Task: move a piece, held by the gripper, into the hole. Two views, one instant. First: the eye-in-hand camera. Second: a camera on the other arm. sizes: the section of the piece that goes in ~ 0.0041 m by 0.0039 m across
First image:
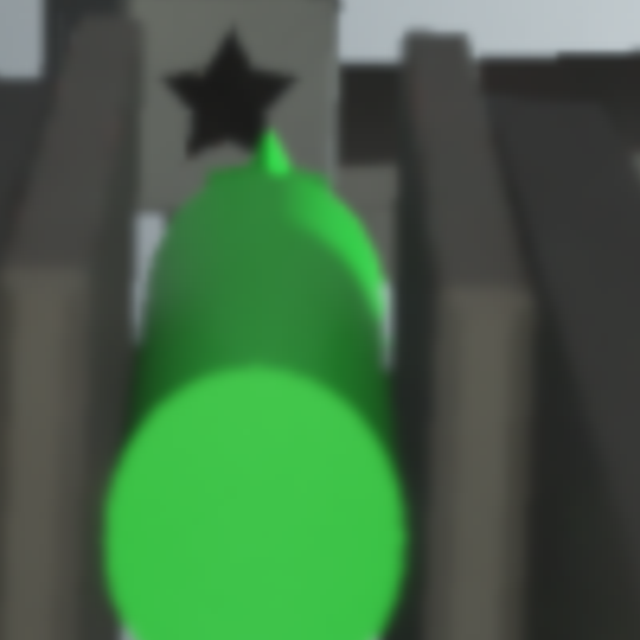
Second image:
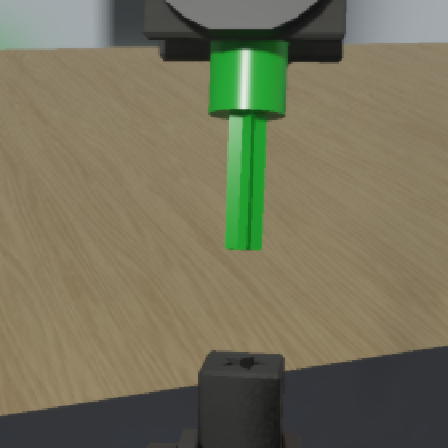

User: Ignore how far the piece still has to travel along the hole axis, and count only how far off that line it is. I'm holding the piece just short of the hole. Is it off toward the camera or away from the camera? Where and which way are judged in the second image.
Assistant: It's off away from the camera.
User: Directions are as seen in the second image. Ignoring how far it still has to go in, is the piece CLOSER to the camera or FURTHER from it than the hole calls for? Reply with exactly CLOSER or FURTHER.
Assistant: FURTHER
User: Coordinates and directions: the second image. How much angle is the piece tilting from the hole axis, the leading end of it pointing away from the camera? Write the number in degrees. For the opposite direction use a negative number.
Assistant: -11
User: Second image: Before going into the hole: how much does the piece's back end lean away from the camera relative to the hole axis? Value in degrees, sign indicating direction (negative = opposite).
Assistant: 11
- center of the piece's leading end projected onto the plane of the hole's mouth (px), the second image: [239, 359]
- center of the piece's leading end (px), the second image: [242, 249]
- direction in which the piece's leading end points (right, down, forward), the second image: [-0.04, 1.00, 0.02]
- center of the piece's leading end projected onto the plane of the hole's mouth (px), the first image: [208, 113]
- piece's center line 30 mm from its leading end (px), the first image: [256, 474]
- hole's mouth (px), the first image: [228, 101]
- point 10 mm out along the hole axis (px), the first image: [277, 163]
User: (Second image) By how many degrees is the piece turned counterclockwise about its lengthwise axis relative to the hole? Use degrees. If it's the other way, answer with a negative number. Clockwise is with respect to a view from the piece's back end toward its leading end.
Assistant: 0
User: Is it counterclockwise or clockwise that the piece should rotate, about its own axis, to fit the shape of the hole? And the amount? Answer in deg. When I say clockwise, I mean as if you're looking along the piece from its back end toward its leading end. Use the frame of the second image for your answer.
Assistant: 0 deg
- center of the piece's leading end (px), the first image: [267, 192]
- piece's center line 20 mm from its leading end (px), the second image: [248, 62]
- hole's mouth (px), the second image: [243, 361]
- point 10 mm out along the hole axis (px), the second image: [245, 271]
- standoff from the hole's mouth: 12 mm
